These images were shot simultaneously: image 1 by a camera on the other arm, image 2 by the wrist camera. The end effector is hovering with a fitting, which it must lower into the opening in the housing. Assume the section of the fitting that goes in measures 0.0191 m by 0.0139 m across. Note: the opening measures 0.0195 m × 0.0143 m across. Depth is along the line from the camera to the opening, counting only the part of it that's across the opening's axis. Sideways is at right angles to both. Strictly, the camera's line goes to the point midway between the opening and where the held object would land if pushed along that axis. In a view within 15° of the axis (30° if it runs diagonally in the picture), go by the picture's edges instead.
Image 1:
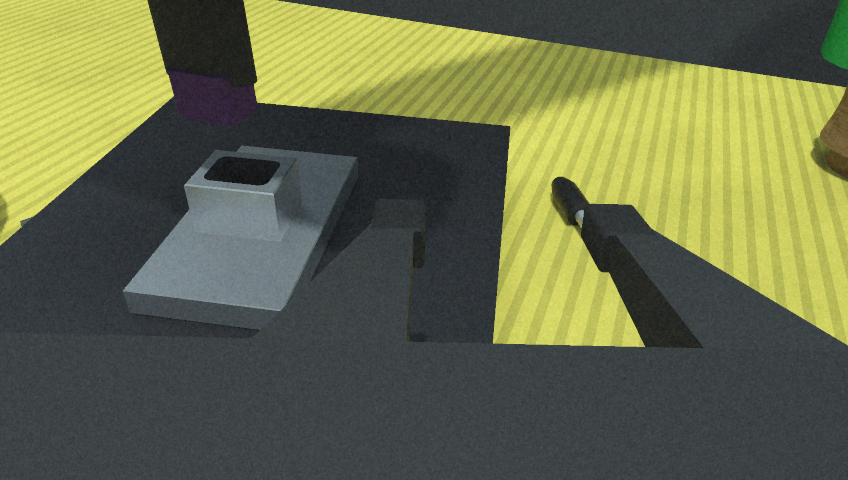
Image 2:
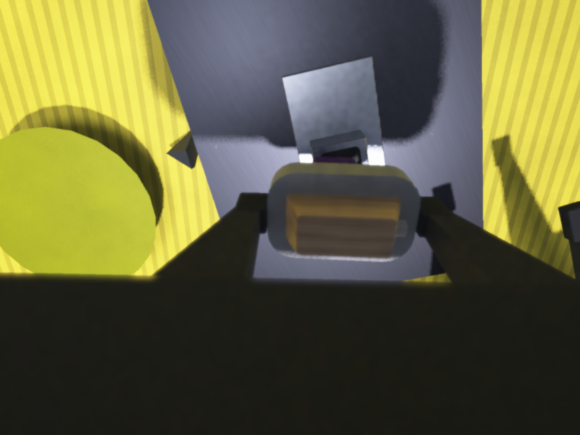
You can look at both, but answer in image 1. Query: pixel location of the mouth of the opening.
[242, 170]
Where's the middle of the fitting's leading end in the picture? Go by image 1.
[219, 112]
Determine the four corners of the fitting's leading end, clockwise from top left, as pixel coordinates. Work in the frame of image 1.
[177, 117], [207, 99], [259, 108], [231, 127]
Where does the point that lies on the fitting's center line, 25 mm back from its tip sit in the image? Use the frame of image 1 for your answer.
[199, 22]
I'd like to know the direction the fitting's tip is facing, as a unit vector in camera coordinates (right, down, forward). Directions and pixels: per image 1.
[0.01, 0.81, 0.59]
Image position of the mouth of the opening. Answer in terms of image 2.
[341, 163]
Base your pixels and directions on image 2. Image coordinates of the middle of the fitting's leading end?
[333, 171]
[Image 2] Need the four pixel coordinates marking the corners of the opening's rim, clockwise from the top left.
[319, 154], [359, 145], [363, 173], [324, 181]
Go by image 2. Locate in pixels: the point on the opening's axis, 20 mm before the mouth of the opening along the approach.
[347, 176]
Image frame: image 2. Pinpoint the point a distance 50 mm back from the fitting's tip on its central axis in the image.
[341, 219]
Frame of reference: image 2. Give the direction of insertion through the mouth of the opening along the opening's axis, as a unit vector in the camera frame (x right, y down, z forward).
[0.01, -0.42, 0.91]
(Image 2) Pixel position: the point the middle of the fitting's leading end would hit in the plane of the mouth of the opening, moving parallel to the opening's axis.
[329, 161]
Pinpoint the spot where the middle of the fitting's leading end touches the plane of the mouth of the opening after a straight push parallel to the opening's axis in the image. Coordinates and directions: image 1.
[228, 164]
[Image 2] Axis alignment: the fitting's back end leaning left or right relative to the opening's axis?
Left
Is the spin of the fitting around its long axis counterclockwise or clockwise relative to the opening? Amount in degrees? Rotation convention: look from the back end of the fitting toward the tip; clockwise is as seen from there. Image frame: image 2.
Clockwise, 14 degrees
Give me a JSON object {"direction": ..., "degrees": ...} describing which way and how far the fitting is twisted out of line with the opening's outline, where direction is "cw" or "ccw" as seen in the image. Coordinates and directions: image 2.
{"direction": "cw", "degrees": 14}
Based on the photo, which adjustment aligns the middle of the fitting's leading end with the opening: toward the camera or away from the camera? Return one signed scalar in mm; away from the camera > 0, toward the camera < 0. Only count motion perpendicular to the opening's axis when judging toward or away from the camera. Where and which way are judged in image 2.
+3
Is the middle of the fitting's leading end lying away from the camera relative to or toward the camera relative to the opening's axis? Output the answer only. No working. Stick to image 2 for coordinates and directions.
Toward
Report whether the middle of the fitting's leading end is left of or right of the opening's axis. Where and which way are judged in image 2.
Left
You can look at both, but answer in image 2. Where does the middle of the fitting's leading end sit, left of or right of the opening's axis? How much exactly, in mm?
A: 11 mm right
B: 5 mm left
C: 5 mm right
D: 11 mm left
B
